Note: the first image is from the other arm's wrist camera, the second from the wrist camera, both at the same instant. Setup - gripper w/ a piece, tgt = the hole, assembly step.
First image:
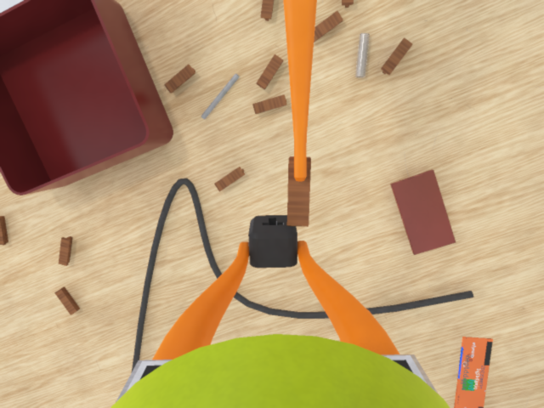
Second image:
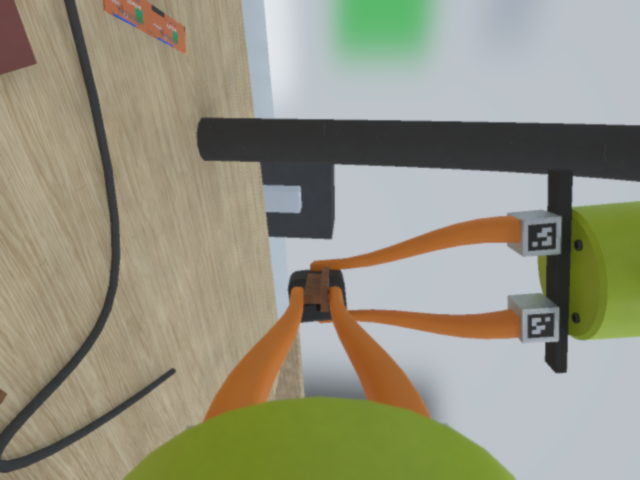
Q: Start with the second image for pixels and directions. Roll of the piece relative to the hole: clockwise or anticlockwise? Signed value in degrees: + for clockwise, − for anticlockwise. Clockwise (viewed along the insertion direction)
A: +6

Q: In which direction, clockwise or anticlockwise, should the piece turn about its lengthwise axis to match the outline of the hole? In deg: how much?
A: 6° anticlockwise

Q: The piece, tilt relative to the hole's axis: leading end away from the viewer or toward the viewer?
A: away

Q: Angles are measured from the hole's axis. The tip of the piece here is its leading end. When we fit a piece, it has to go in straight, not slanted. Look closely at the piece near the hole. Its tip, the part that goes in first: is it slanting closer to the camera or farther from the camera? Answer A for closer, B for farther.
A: B

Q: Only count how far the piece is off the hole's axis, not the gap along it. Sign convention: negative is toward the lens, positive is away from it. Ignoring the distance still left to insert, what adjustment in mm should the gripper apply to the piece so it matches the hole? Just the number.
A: 12.1

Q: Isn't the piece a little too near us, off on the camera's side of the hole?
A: Yes

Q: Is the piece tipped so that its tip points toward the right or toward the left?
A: Its tip points toward the right.

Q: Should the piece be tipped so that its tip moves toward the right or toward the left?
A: Its tip should move toward the left.
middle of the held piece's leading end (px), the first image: (298, 223)
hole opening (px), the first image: (272, 221)
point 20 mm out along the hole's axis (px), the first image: (271, 180)
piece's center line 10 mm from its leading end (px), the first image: (298, 202)
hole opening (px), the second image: (312, 301)
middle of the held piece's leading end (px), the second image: (318, 277)
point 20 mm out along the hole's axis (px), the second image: (311, 318)
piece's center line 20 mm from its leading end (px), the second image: (316, 290)
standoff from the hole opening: 0.0004 m
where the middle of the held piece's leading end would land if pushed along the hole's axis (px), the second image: (318, 276)
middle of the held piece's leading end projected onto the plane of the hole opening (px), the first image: (298, 224)
